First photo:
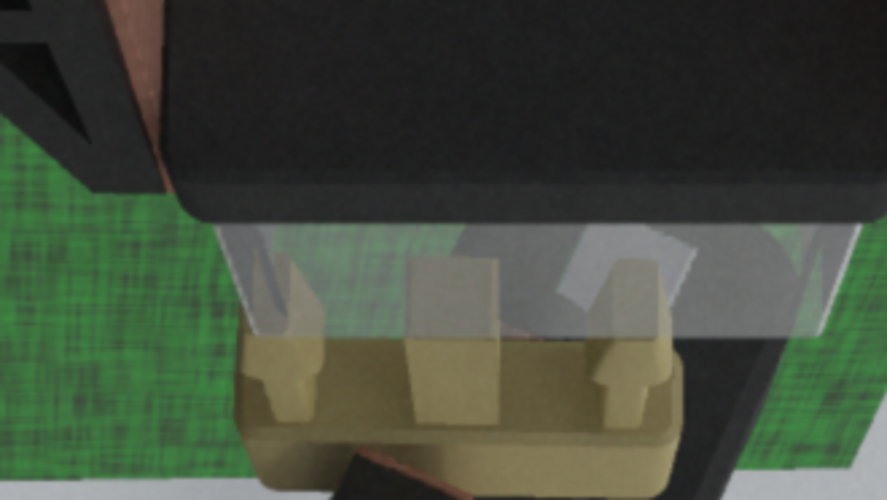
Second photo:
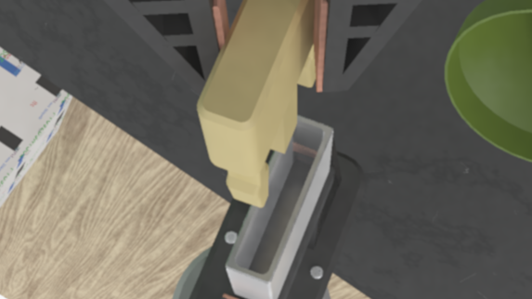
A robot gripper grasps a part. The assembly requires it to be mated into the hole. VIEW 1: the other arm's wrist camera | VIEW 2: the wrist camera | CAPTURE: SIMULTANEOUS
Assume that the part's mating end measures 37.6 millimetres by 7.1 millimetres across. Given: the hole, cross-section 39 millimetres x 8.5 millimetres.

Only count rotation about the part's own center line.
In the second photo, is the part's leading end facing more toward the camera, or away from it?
away
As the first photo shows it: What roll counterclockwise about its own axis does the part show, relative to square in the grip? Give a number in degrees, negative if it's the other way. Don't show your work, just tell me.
+24
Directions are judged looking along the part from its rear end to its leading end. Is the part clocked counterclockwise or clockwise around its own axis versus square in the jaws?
clockwise
